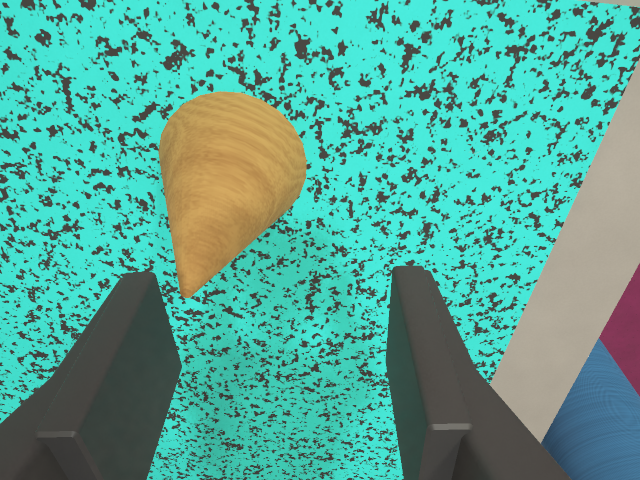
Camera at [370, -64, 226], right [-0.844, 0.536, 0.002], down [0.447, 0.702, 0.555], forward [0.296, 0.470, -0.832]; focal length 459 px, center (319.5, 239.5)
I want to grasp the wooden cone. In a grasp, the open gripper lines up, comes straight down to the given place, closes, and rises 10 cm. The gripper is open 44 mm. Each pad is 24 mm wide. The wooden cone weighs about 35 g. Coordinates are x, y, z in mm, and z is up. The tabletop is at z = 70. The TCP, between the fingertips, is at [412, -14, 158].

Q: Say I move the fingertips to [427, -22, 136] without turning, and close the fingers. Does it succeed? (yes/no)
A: yes

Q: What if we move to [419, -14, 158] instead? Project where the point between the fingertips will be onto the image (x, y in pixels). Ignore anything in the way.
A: [249, 334]

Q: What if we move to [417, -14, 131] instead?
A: [268, 255]

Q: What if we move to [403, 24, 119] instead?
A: [382, 295]
